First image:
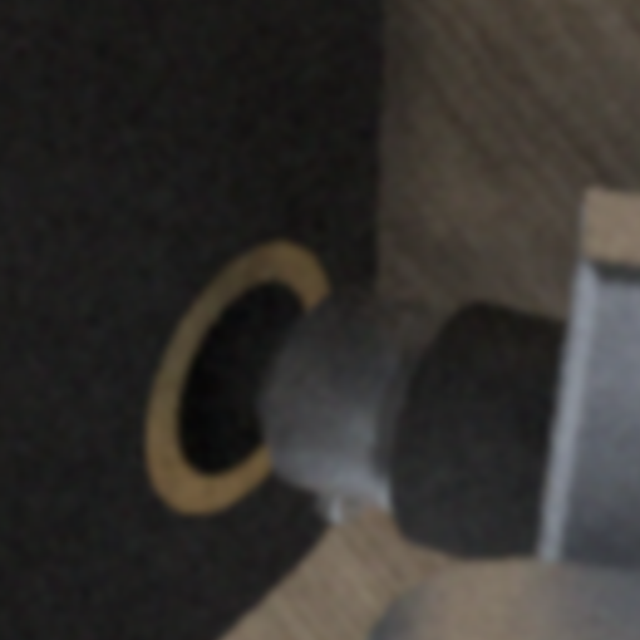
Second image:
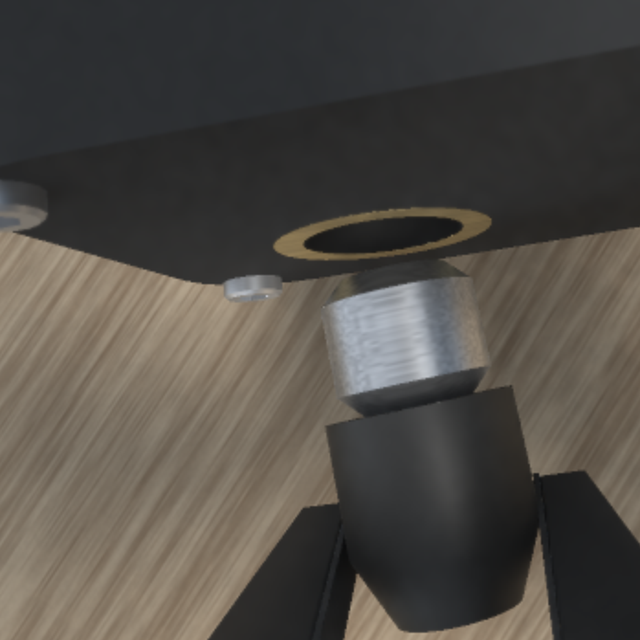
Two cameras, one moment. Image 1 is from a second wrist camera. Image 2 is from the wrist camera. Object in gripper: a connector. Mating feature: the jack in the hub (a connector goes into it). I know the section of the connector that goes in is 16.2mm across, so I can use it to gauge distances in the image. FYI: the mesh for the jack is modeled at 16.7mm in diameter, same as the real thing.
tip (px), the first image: (300, 378)
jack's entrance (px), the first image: (245, 378)
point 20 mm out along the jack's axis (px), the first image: (460, 464)
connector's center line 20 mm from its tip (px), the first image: (524, 442)
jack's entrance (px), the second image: (384, 236)
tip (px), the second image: (392, 272)
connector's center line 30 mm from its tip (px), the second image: (451, 566)
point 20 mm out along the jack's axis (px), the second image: (407, 433)
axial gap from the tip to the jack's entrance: 3.5 mm
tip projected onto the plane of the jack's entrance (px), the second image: (388, 240)
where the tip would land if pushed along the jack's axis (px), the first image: (265, 364)
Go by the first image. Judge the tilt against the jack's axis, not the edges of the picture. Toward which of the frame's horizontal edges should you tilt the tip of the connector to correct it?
Toward the top edge
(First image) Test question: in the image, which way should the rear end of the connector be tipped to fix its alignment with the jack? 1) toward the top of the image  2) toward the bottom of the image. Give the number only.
2
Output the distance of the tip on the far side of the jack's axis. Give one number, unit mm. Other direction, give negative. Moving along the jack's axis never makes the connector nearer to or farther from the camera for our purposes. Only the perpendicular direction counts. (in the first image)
2.0
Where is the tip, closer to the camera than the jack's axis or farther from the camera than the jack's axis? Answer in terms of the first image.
farther
